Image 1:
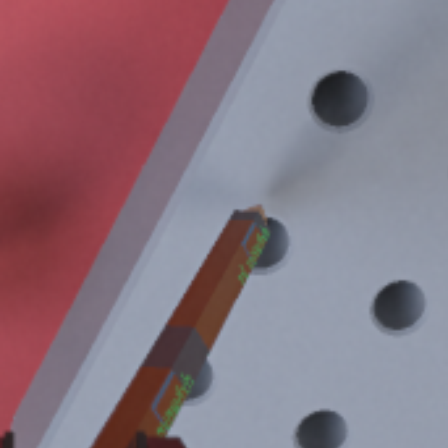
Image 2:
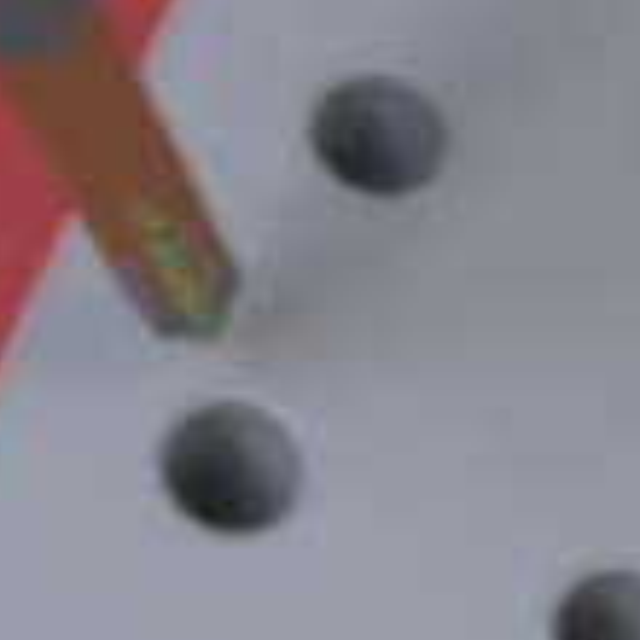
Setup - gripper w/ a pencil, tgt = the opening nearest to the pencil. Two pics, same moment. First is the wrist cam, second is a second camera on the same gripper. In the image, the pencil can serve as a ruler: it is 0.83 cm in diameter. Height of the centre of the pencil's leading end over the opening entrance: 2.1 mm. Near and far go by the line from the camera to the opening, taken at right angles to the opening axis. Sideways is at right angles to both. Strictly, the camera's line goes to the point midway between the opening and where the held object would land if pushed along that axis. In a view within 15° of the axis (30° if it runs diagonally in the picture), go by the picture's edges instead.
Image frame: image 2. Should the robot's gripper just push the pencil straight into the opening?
Not yet. Swing the pencil's rear end 17° right and 9° to the far side, pivoting on its leading end. Move the pencil 4.0 mm right and 7.2 mm to the near side. Then guide it straight in.
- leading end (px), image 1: (260, 205)
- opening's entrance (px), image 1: (262, 244)
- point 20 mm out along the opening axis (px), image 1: (278, 287)
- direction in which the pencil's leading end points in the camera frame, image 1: [0.32, -0.31, 0.90]
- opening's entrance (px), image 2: (235, 462)
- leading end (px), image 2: (217, 347)
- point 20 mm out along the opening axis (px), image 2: (276, 356)
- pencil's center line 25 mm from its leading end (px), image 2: (145, 217)
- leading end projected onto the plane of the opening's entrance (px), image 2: (213, 358)
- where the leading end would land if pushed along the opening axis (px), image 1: (258, 202)
